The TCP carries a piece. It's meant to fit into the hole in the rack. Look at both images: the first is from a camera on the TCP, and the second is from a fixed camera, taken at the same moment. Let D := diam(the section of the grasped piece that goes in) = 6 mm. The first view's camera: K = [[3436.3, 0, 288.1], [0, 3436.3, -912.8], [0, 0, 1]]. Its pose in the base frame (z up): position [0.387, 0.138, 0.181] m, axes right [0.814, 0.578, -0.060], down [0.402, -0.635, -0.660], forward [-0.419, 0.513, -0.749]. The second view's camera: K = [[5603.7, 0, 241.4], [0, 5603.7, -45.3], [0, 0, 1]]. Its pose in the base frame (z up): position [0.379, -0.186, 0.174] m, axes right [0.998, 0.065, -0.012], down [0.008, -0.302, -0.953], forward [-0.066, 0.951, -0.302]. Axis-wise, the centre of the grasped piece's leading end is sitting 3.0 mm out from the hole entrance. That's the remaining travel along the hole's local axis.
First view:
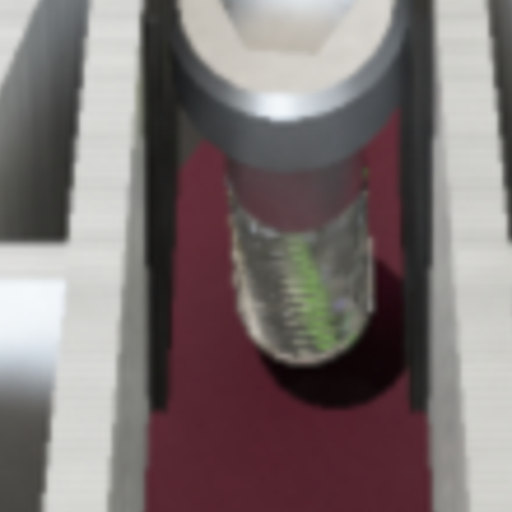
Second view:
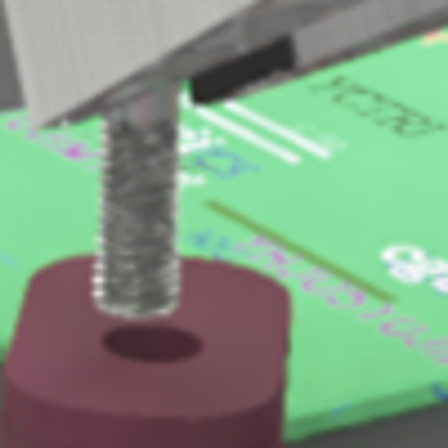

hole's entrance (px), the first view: (335, 326)
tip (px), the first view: (304, 299)
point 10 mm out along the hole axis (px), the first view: (338, 245)
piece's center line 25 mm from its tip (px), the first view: (289, 54)
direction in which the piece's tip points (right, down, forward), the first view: [0.03, 0.65, 0.76]
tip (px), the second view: (136, 305)
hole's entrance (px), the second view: (152, 343)
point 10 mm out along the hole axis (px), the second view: (160, 211)
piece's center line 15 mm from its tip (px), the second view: (140, 104)
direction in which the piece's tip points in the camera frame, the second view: [-0.02, 0.95, 0.30]
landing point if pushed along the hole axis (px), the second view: (134, 345)
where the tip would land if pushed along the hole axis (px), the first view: (304, 322)

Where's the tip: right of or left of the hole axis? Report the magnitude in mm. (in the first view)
left, 1 mm

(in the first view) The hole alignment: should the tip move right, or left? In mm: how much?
right, 1 mm

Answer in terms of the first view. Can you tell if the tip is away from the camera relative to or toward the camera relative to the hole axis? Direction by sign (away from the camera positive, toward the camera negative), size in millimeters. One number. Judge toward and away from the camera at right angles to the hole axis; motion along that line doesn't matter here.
0

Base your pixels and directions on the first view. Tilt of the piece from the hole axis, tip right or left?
right

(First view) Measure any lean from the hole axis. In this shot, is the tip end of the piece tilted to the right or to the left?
It's tilted to the right.

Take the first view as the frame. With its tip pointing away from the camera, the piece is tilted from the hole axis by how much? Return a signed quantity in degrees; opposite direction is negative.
-1.5
